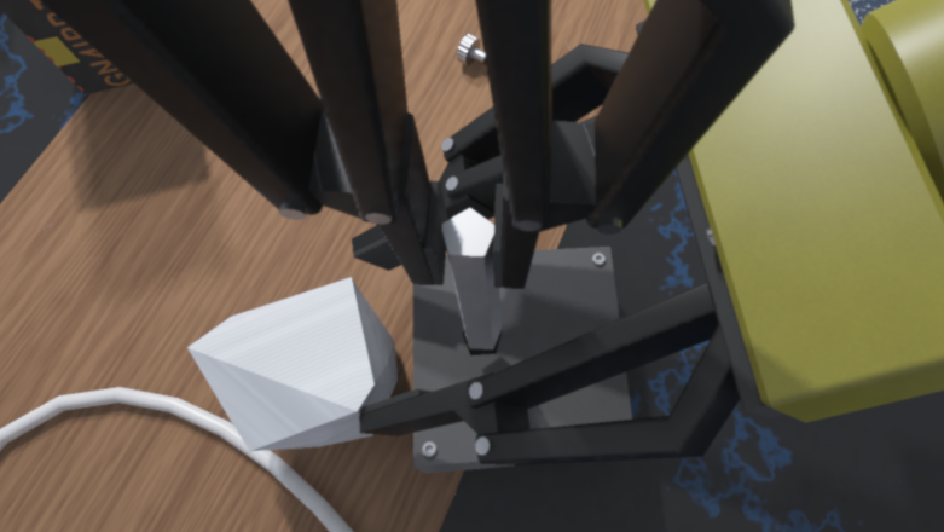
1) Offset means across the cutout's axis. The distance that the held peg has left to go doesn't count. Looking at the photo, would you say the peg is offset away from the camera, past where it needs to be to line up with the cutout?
No
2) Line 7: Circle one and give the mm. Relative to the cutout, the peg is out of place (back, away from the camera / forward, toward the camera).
Forward, toward the camera, 2.6 mm
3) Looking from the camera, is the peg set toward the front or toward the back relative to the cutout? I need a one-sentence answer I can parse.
It is set toward the front.
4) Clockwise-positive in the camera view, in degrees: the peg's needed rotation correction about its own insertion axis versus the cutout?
-6°
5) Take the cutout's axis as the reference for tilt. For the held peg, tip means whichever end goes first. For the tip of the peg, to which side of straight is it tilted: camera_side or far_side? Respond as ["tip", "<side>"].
["tip", "camera_side"]
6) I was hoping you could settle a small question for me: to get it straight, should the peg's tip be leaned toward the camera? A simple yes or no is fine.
No
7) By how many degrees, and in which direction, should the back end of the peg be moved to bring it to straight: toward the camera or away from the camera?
2°, toward the camera
